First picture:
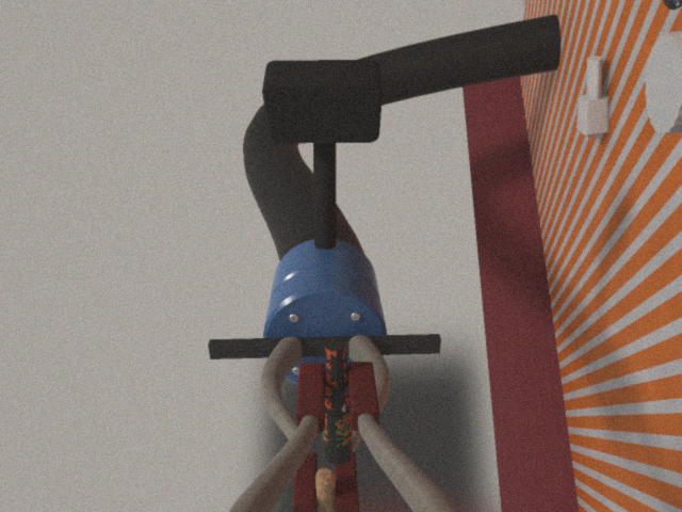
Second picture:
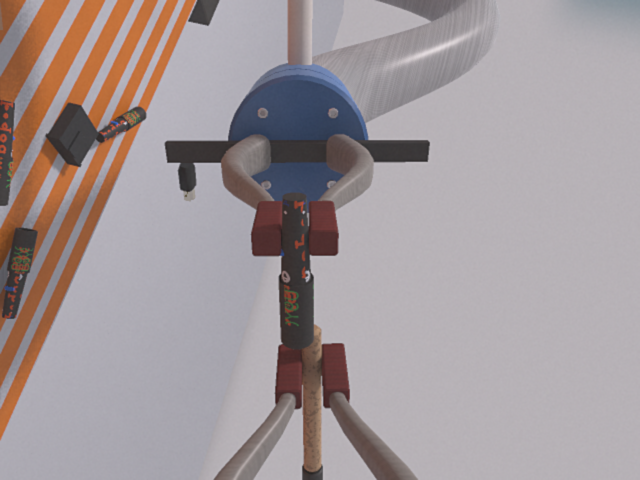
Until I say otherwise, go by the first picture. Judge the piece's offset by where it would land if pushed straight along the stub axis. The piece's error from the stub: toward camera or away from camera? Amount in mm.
Away from camera, 8.4 mm.
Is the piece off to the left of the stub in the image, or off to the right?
It's off to the right.
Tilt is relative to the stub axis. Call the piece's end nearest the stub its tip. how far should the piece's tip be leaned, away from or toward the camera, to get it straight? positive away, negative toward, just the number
+5°
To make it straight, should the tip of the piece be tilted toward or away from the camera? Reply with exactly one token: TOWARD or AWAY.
AWAY
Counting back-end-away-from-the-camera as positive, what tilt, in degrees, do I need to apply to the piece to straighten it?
-5 degrees
